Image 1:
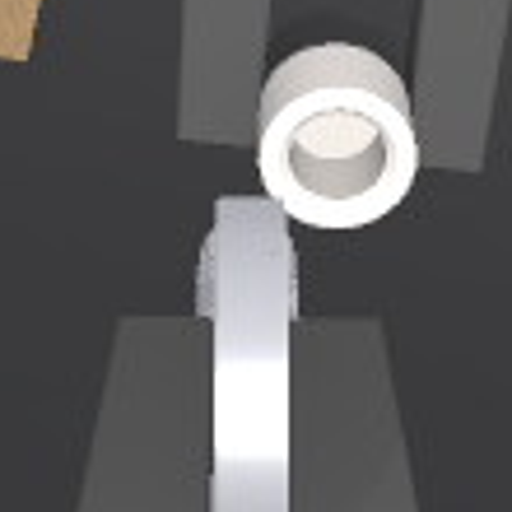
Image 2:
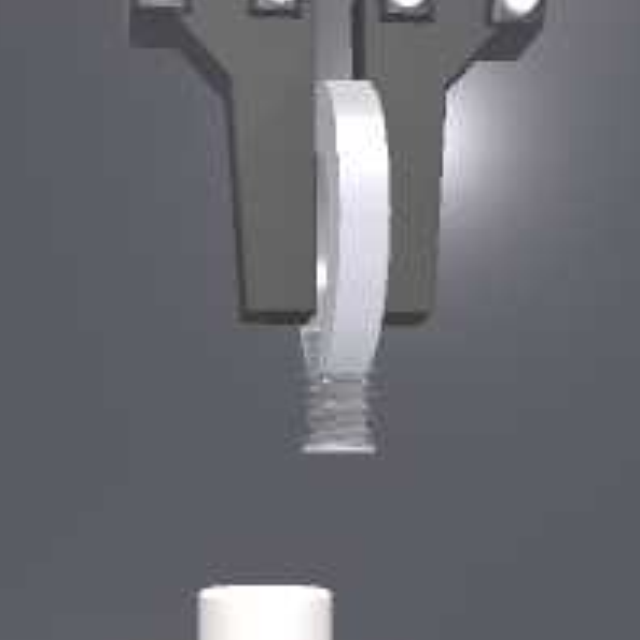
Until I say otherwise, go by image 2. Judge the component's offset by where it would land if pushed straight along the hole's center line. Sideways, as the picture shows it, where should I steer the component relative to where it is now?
Further left

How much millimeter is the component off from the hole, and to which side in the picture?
10 mm to the right

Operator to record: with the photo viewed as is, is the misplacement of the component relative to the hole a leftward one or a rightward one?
Rightward

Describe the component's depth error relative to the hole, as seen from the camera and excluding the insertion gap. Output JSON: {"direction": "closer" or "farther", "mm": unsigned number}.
{"direction": "farther", "mm": 3}
